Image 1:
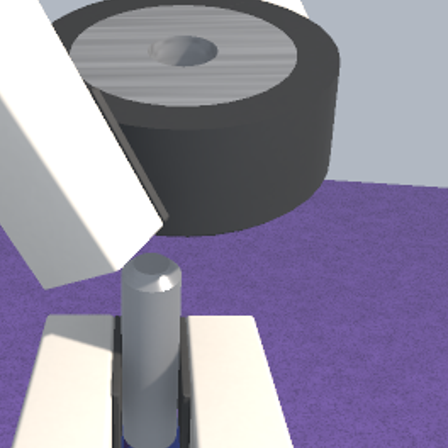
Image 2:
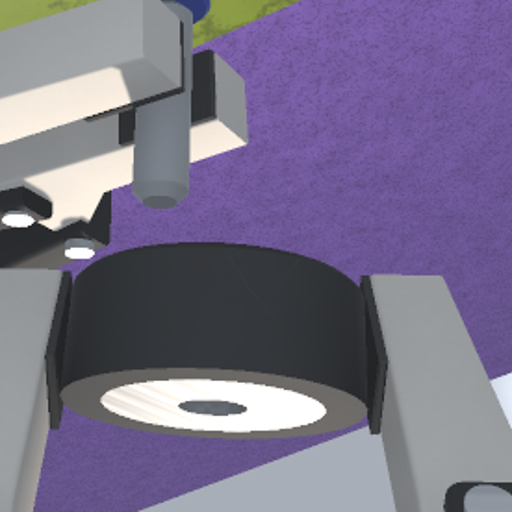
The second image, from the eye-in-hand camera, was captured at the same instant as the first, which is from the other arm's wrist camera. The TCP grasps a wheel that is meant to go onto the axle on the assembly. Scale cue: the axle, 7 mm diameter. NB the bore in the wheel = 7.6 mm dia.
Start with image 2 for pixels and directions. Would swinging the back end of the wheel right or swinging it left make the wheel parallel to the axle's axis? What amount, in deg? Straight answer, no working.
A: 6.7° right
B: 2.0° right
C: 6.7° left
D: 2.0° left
B

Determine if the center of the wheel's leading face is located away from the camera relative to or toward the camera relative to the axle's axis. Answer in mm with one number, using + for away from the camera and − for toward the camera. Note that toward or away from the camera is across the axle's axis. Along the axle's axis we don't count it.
-0.2

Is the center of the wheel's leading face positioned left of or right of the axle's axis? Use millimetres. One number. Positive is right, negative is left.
7.1

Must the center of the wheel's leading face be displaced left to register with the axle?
Yes

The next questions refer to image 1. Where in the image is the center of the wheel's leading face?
(181, 152)

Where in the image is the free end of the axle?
(151, 263)

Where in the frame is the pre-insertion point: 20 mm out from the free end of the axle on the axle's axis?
(153, 108)

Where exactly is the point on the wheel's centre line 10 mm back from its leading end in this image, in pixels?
(182, 75)

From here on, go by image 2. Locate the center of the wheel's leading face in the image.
(218, 291)

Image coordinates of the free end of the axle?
(159, 202)

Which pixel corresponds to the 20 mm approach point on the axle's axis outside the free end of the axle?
(153, 369)

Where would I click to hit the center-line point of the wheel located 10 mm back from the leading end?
(214, 380)

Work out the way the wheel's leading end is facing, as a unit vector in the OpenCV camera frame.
[0.05, -0.86, 0.51]

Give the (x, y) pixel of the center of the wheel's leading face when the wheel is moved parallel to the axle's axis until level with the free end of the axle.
(218, 202)

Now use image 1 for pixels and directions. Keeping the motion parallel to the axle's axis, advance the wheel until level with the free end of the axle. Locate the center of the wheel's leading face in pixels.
(179, 232)

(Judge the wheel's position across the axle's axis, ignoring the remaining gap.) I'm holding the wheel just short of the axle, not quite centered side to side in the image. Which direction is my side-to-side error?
Rightward.

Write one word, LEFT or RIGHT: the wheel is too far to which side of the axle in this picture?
RIGHT
